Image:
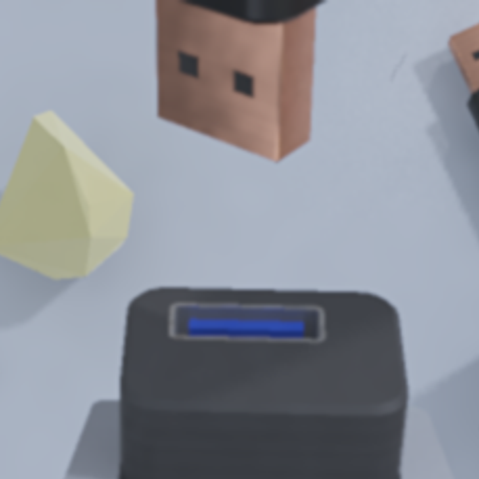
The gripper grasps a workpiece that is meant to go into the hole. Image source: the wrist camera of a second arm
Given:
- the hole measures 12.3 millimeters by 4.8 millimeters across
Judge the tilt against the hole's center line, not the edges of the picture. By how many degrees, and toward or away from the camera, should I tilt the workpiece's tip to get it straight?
2 degrees, toward the camera.
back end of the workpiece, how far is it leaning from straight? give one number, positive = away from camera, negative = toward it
-2°
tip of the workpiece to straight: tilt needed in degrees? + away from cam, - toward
-2°
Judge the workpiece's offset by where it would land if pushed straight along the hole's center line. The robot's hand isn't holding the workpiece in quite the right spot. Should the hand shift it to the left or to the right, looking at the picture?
It should shift it to the right.
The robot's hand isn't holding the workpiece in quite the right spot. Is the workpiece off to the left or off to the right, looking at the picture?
It's off to the left.
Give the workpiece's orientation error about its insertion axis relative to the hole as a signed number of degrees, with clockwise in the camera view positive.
37°
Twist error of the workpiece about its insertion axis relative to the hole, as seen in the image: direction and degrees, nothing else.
clockwise 37°
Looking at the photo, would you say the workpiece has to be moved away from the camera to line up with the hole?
No
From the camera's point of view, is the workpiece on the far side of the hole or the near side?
The far side
